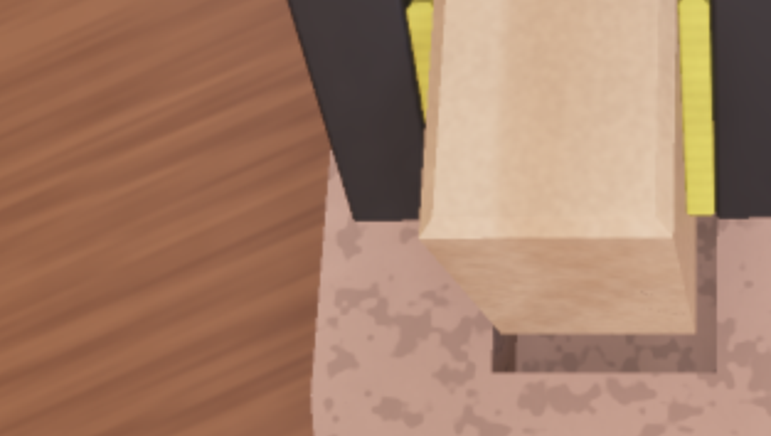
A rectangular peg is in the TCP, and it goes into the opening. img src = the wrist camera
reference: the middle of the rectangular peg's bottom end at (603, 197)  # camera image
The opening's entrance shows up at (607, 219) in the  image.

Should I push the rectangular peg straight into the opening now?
Yes. It's lined up and straight, so guide it straight in.
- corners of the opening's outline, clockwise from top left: (505, 75), (718, 72), (716, 373), (490, 373)
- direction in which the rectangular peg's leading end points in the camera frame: [0.09, 0.25, 0.96]
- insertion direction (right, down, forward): [0.08, 0.25, 0.96]
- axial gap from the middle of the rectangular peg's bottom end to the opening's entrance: 4.7 mm
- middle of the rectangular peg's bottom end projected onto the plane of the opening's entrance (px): (608, 212)
